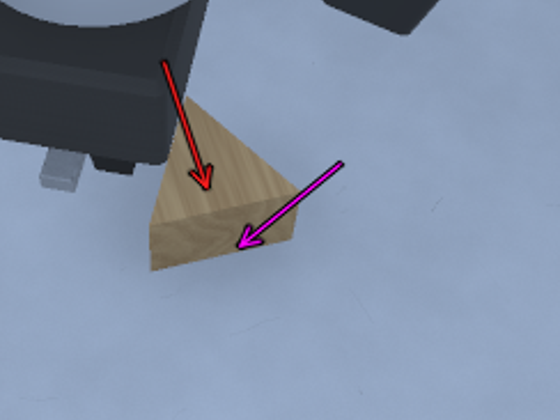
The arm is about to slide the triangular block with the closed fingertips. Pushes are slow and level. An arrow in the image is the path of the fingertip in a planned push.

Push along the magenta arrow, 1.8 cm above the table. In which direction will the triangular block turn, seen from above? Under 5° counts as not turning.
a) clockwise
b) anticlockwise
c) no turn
a
